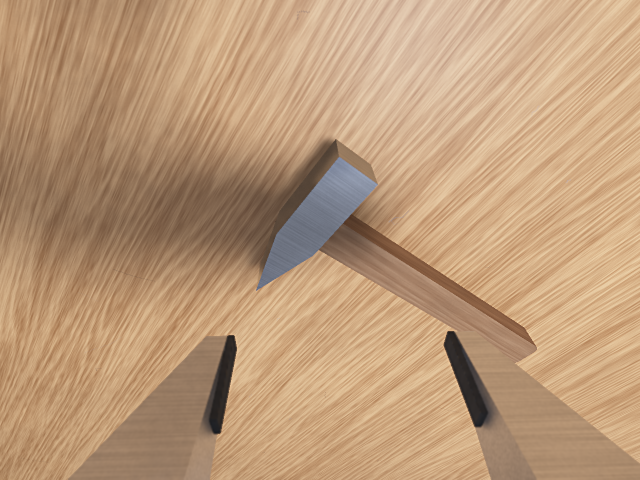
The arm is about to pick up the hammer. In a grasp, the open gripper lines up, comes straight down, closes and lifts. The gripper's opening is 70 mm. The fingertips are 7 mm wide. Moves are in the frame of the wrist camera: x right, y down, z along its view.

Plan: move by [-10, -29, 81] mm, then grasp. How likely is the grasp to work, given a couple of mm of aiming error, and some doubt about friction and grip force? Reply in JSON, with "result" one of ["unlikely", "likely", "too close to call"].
{"result": "unlikely"}
